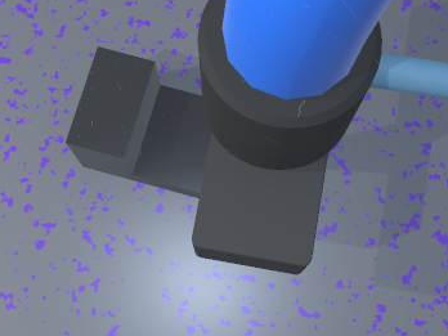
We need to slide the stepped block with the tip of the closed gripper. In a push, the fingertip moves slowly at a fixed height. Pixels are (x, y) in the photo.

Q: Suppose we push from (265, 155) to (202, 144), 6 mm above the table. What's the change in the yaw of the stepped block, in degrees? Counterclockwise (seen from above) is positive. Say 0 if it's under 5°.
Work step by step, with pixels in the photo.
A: In the photo, it goes mostly left.
The center of mass is at (138, 124). Projected to the push's height, it's at (140, 132).
The push's line passes through the center of mass.
Pushing left, through the center of mass, slides it with almost no turn.
Answer: 0
